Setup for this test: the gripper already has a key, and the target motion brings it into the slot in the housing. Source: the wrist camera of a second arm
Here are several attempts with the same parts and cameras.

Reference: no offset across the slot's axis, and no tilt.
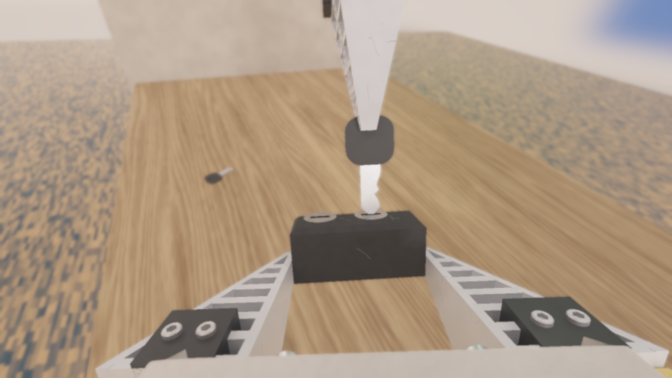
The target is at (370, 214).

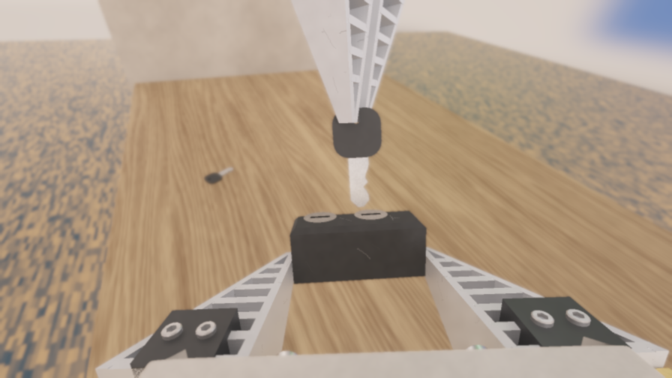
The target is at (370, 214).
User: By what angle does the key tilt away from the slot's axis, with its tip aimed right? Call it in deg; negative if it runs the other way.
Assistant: 1
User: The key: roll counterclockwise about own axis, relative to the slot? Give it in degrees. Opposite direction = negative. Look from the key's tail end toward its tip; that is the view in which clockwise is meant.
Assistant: -9
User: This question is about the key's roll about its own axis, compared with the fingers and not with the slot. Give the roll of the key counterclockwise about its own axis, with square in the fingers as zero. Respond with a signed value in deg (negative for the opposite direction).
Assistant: 24
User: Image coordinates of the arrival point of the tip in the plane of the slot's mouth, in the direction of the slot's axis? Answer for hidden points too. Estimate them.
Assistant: (361, 214)
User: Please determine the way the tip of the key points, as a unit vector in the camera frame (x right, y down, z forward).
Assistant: [0.07, 0.97, 0.22]

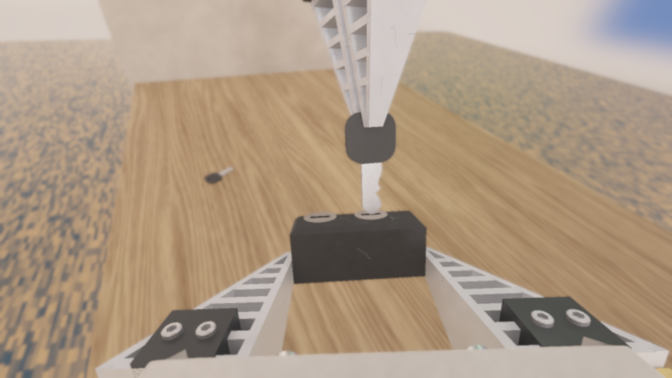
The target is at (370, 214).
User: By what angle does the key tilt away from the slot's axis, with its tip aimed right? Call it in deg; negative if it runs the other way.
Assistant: 0
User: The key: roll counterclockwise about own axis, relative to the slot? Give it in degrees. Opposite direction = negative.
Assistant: 10
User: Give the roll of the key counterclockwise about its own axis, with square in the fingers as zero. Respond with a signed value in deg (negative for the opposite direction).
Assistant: -10
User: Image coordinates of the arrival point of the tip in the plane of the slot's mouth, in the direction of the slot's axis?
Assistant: (371, 217)
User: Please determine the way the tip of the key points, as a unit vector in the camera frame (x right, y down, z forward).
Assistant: [0.04, 0.97, 0.24]

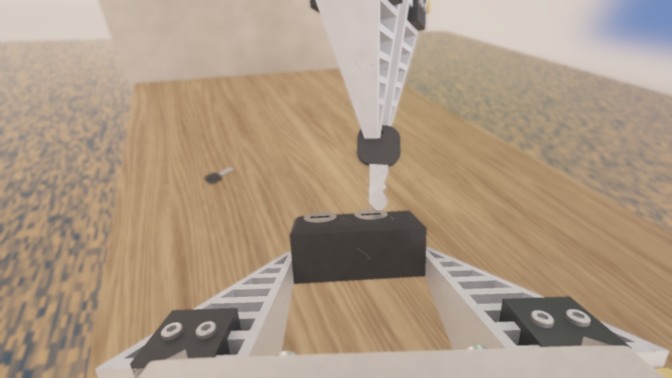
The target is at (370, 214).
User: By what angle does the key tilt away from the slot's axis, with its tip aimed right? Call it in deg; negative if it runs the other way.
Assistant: -1
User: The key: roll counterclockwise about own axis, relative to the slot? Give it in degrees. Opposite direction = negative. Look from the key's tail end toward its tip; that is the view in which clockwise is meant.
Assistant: 0
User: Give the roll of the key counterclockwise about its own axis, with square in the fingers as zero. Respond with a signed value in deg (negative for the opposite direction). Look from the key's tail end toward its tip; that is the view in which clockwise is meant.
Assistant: 34
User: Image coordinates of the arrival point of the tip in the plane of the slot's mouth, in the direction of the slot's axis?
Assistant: (378, 213)
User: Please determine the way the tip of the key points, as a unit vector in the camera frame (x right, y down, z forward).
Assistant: [-0.04, 0.96, -0.29]

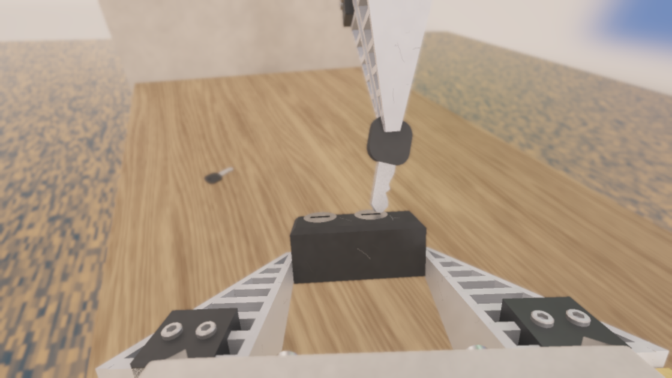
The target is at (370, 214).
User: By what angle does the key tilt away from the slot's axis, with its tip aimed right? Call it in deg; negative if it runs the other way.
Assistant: -11
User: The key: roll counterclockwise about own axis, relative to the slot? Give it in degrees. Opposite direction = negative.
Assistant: 17
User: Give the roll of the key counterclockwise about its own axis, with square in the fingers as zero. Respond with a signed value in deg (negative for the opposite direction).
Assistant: 16
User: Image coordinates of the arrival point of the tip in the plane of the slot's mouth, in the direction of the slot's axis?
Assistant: (377, 214)
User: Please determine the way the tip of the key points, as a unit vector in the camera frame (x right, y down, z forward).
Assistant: [-0.17, 0.98, -0.04]

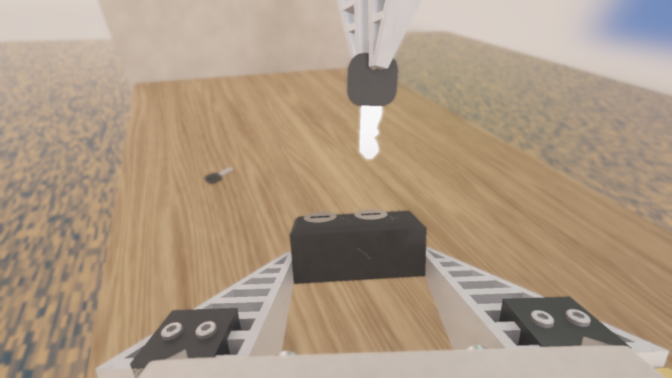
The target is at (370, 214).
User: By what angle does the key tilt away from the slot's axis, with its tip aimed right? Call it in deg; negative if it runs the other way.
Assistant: -4
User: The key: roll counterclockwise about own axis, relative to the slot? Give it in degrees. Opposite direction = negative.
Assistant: 2
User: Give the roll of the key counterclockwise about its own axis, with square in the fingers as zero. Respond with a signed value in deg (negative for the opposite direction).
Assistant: -28
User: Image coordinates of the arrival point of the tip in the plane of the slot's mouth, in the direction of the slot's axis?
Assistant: (370, 212)
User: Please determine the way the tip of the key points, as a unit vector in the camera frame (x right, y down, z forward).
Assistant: [-0.02, 0.98, 0.22]

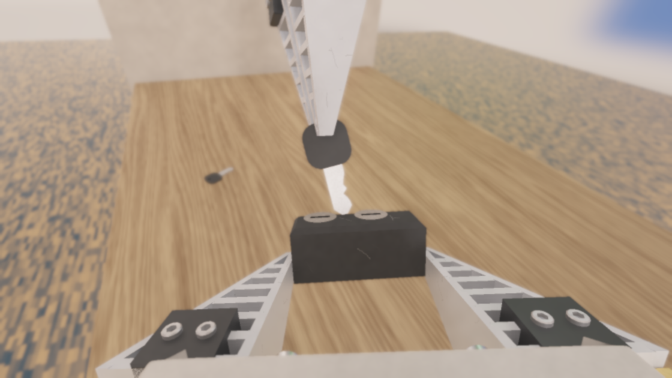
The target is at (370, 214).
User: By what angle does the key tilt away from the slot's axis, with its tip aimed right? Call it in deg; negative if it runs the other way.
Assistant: 13
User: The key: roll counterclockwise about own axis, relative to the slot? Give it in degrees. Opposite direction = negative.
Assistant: -3
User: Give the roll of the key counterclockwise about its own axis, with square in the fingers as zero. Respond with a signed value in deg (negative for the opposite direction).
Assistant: -18
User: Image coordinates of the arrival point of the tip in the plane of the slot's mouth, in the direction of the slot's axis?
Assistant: (345, 214)
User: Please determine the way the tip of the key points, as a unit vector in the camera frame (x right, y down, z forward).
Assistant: [0.25, 0.97, 0.02]

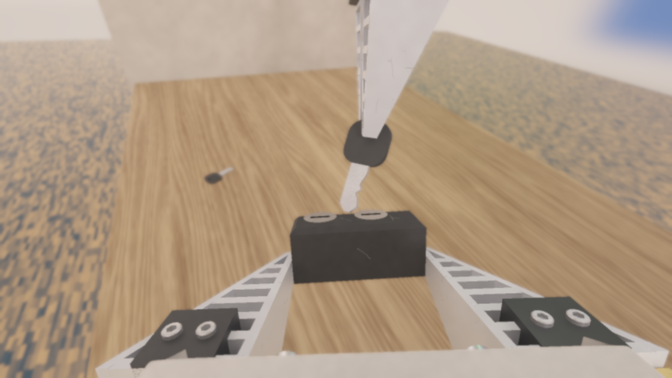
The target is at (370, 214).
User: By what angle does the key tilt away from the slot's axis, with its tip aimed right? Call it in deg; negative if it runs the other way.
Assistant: -18
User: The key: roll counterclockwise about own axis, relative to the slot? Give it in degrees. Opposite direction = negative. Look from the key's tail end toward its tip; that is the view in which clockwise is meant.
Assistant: -30
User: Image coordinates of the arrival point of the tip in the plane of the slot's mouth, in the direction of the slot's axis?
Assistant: (347, 215)
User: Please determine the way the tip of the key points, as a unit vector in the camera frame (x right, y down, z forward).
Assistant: [-0.28, 0.96, -0.07]
